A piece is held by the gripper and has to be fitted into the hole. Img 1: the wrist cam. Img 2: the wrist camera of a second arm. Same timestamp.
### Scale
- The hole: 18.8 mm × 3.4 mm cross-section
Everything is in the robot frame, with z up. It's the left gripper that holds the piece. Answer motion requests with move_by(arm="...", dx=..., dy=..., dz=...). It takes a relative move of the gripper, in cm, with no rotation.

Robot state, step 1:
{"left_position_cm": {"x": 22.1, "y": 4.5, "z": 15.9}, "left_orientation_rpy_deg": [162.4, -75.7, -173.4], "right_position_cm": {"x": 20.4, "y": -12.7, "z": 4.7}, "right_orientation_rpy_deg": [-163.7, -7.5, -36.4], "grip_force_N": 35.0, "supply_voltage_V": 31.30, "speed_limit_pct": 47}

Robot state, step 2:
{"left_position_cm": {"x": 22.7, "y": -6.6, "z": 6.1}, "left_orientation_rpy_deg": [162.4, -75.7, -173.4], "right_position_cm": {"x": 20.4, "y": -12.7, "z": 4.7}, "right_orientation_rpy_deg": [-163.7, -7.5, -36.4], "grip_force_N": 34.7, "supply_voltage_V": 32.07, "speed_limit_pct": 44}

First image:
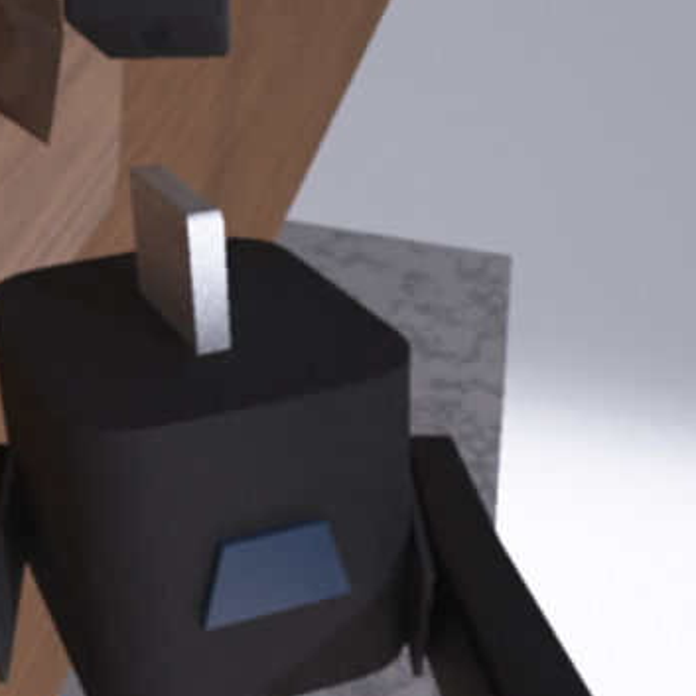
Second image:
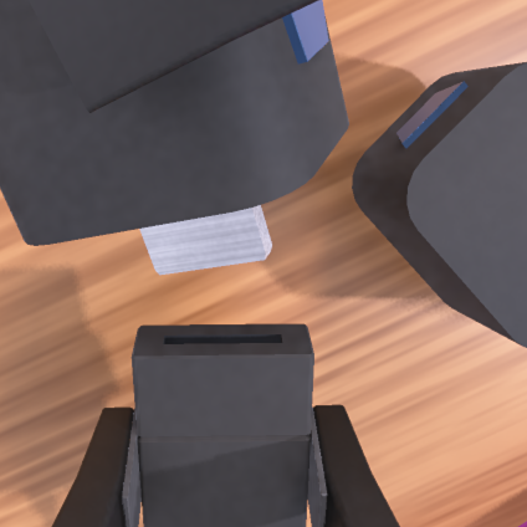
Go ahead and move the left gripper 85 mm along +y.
move_by(arm="left", dx=0.0, dy=8.5, dz=0.0)
